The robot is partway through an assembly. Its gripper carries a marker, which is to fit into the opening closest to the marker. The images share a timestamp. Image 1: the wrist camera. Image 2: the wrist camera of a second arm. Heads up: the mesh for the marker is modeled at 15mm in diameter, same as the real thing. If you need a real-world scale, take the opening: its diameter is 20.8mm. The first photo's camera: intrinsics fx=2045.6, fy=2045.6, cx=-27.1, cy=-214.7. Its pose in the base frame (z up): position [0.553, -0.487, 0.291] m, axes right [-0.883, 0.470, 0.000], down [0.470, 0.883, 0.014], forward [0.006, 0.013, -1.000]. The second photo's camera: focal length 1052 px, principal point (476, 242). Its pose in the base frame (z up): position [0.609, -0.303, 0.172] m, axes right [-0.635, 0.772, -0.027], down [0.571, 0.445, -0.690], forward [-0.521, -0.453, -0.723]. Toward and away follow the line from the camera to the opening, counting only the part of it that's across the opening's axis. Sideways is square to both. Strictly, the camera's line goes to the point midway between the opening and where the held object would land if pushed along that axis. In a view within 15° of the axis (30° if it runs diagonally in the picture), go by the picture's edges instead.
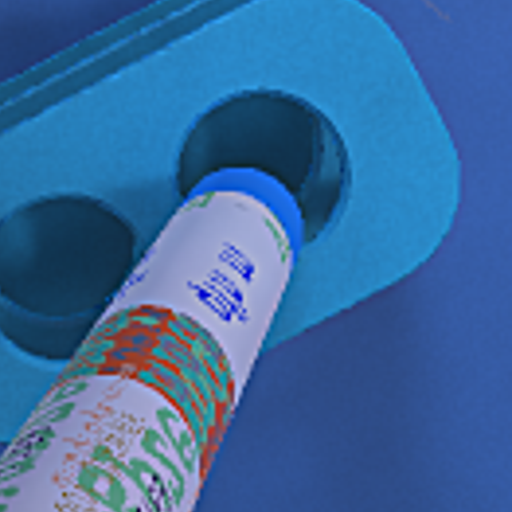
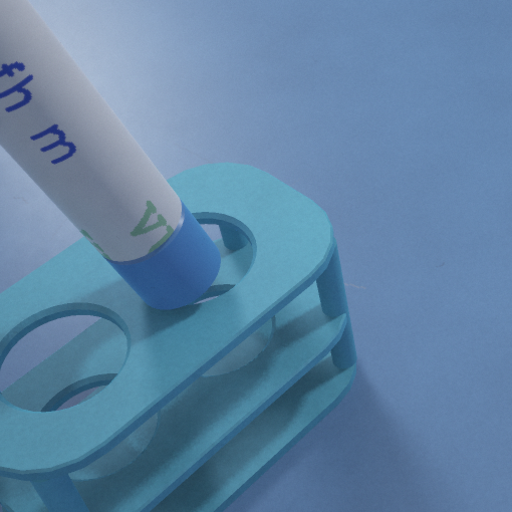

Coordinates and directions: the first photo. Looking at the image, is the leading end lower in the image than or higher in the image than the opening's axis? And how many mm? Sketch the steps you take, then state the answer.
Leading end at (242, 226), opening at (261, 178)
Gap along the axis ≈ 1.8 mm
Pushed straight in, it lands at (240, 222)
Its miss has a component of 44.3 px down in the image
Scale that way ≈ 8.05 px/mm
Offset = 44.3 / 8.05 = 5.5 mm
Final answer: lower, 5.5 mm
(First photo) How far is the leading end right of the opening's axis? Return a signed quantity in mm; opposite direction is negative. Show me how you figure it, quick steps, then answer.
Leading end at (242, 226), opening at (261, 178)
Gap along the axis ≈ 1.8 mm
Pushed straight in, it lands at (240, 222)
Its miss has a component of 20.2 px left
Scale that way ≈ 8.07 px/mm
Offset = 20.2 / 8.07 = 2.5 mm
Final answer: -2.5
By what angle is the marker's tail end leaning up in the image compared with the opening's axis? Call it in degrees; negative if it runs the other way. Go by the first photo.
0
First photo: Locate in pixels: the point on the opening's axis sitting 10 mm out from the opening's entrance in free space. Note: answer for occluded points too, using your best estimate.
(272, 196)
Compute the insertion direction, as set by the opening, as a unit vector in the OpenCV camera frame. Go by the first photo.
[0.00, -0.01, 1.00]
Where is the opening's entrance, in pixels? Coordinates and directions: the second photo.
(192, 256)
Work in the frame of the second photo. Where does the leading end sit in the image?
(182, 275)
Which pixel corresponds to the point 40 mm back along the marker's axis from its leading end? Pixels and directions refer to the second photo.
(48, 115)
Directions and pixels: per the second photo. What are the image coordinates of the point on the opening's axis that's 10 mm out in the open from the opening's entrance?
(179, 216)
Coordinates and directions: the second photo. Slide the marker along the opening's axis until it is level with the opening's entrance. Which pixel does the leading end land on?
(185, 282)
